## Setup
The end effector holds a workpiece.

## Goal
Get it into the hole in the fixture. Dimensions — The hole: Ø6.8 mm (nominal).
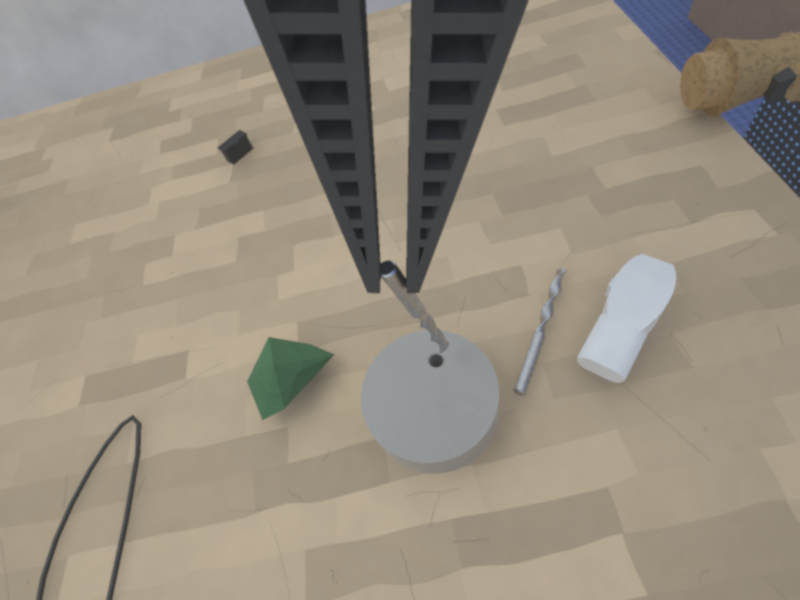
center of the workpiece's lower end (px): (444, 347)
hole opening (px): (436, 360)
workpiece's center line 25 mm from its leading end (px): (429, 326)
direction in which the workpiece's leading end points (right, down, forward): [0.32, 0.41, 0.86]
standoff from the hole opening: 12.1 mm
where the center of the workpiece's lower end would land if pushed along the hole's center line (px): (446, 359)
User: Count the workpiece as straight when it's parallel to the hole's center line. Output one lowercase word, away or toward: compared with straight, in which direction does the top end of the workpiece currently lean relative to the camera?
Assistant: toward
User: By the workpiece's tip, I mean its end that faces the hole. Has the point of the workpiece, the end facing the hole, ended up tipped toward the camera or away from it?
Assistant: Away from it
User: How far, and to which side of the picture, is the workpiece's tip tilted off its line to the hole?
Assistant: 9° to the right
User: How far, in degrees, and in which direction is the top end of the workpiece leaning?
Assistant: 9° to the left
